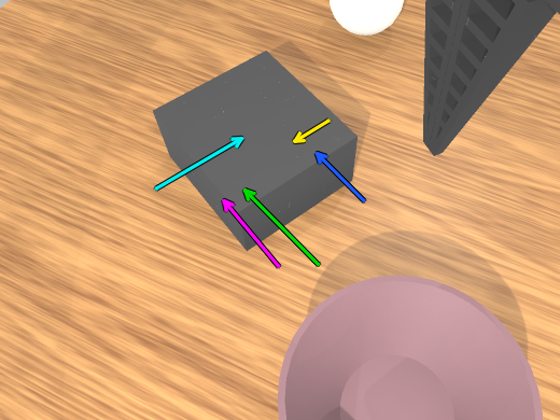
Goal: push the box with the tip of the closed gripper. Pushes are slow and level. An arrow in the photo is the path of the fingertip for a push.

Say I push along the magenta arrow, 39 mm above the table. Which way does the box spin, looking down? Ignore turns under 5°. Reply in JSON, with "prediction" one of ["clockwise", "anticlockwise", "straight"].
{"prediction": "clockwise"}
